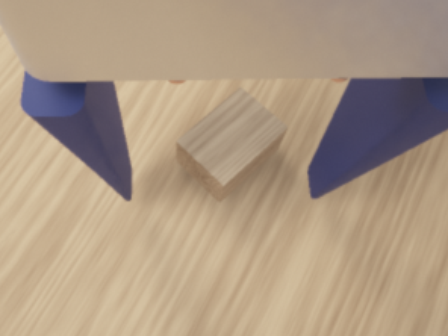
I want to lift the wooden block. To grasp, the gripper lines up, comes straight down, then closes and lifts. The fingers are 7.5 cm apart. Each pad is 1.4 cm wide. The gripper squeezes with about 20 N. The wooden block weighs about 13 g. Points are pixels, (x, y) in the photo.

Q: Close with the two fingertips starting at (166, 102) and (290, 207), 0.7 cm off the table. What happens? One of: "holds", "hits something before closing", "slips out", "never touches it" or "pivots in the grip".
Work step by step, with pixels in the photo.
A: Way in: clear.
The fingers overlap it by 1.3 cm from their tips.
Width at the pads: 2.8 cm
Once gripped, the pads press on it head-on.
Weight: about 13 g
Center of mass: (230, 145), 0.3 cm horizontally from the middle of where it's gripped
The pads can hold that.
Answer: holds
